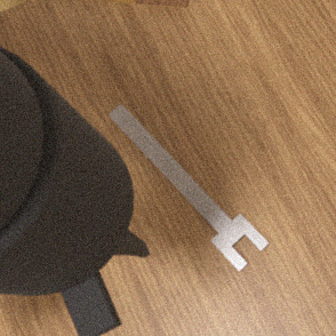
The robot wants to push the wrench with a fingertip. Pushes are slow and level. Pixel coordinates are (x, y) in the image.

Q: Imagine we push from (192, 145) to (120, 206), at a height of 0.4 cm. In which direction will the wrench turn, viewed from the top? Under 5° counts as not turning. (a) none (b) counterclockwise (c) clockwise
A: b
